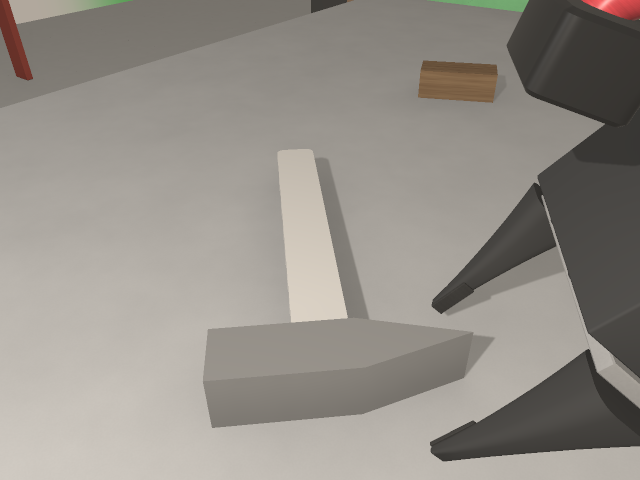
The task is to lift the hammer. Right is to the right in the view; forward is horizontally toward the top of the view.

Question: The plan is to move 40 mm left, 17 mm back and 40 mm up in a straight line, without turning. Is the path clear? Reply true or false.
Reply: true
